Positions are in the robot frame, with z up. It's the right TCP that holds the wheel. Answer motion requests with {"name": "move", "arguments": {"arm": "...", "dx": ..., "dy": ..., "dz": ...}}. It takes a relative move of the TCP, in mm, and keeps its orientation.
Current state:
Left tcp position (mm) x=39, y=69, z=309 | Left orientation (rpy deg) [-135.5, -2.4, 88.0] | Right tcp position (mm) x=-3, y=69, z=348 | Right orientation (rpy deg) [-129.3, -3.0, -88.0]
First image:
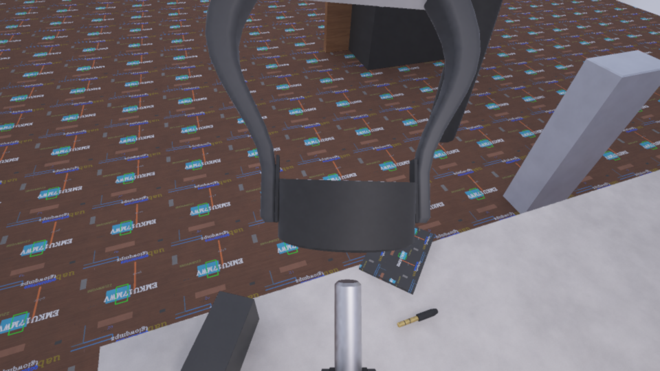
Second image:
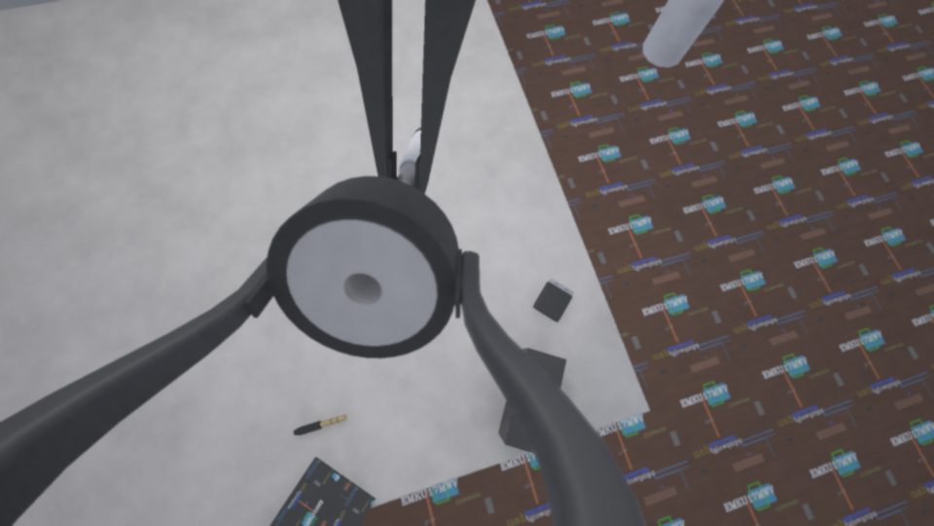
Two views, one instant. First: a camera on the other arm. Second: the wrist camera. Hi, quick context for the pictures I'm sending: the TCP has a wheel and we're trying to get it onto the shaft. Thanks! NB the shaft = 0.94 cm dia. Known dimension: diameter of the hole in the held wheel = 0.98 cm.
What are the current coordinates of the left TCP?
x=39, y=69, z=309
